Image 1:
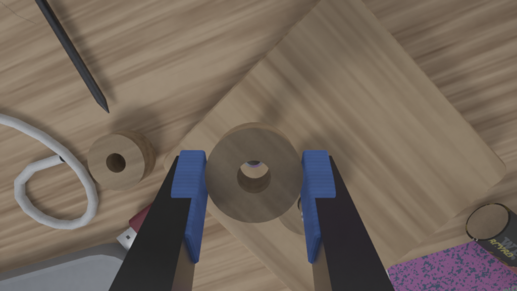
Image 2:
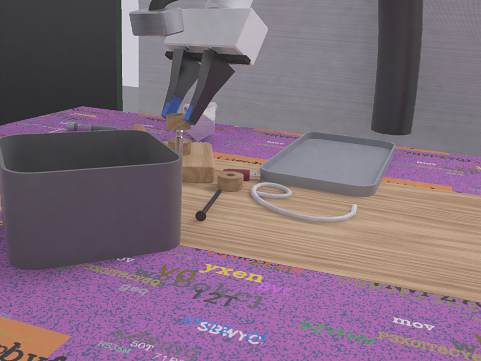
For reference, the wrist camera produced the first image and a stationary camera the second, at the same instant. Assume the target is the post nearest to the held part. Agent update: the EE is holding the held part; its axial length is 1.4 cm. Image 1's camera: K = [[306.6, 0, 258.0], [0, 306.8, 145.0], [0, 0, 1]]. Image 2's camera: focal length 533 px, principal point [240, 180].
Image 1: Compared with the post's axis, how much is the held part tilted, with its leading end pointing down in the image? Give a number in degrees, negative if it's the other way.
0
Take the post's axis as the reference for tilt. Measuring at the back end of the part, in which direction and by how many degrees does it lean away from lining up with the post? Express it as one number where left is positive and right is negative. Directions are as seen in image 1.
-3°
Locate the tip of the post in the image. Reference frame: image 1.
[253, 156]
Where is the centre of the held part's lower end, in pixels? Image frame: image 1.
[254, 164]
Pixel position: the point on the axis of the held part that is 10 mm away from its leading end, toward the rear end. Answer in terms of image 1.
[254, 172]
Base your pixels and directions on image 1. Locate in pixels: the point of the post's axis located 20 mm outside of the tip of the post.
[248, 172]
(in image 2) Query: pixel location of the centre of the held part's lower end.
[179, 128]
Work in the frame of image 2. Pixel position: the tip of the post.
[179, 136]
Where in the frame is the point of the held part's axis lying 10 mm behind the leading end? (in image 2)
[178, 118]
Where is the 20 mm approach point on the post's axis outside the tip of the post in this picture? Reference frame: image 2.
[179, 117]
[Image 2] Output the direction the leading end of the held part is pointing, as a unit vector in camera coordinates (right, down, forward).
[-0.02, 0.96, 0.27]
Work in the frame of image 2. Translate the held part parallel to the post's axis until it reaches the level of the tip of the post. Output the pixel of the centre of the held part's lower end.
[178, 135]
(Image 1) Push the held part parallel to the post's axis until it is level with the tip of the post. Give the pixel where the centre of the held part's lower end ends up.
[256, 157]
